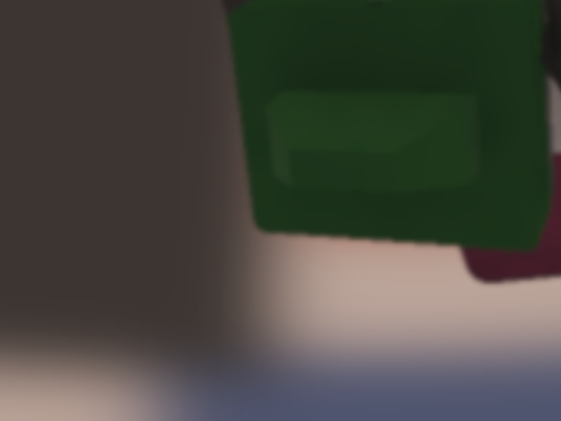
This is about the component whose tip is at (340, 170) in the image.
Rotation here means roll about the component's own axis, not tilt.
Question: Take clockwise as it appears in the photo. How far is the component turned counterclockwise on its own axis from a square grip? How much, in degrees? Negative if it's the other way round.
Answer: -14

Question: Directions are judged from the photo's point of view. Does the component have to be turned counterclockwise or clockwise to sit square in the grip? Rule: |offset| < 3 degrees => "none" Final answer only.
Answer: Counterclockwise

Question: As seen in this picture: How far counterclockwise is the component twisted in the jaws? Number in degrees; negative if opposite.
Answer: -14
